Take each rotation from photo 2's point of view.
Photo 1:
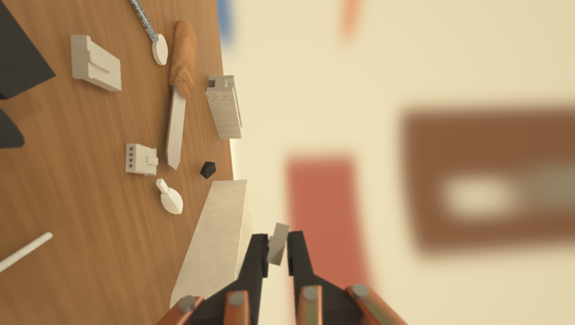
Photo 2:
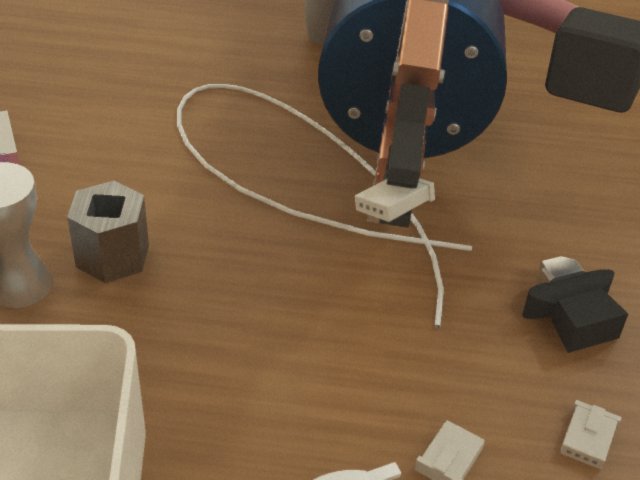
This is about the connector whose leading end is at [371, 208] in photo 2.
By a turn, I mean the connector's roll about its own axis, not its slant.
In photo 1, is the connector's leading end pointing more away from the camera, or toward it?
away
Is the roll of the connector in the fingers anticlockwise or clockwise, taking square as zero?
anticlockwise
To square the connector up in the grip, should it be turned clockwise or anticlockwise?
clockwise
